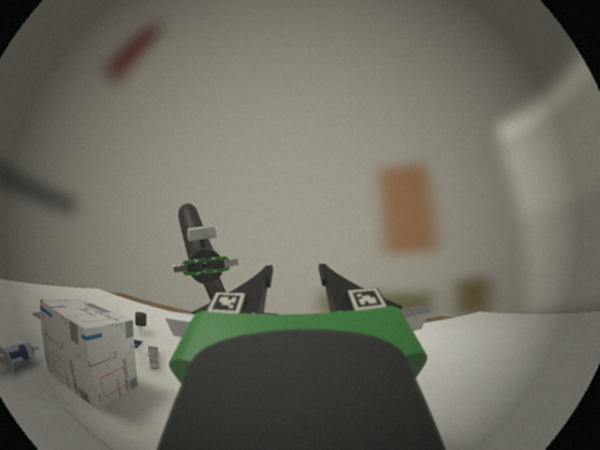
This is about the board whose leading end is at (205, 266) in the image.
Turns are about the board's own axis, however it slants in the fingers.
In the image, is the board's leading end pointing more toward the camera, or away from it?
Toward
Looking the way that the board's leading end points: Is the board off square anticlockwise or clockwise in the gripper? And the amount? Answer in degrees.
Anticlockwise, 20°
